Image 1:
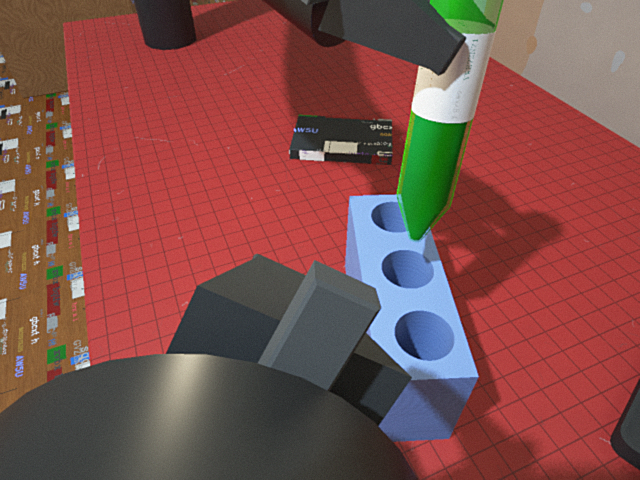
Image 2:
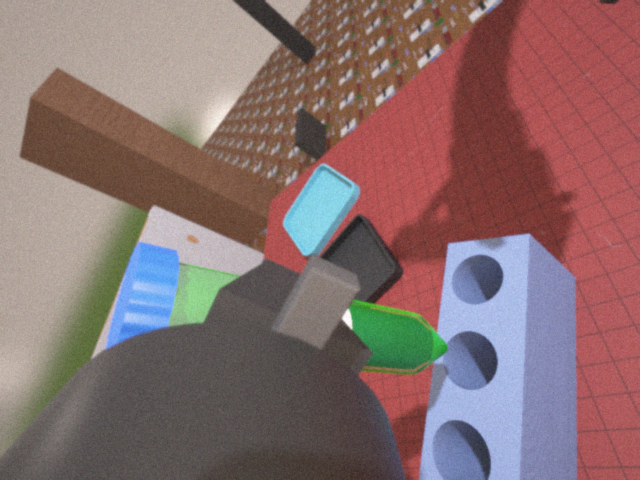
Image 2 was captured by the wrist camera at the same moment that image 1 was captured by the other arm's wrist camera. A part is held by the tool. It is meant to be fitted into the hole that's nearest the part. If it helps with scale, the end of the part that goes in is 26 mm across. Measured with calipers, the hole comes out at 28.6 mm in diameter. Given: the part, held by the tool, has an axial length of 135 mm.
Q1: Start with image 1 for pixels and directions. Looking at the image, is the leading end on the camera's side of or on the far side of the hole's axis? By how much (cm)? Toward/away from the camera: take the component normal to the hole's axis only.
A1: 0.1 cm to the camera's side
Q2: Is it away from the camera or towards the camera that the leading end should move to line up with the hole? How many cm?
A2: 0.1 cm away
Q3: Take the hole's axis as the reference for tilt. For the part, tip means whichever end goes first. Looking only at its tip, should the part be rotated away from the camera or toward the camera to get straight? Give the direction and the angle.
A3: Away from the camera, 9°
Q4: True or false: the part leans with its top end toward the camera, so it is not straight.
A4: False
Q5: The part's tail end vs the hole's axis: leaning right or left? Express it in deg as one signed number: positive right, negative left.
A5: 1
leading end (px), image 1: (415, 238)
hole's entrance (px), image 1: (407, 268)
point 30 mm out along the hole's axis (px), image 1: (415, 228)
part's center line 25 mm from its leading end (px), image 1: (424, 196)
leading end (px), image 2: (441, 347)
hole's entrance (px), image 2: (468, 359)
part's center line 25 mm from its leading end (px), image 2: (405, 342)
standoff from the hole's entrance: 2.3 cm
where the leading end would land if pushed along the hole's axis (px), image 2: (467, 357)
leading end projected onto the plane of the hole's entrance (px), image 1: (408, 269)
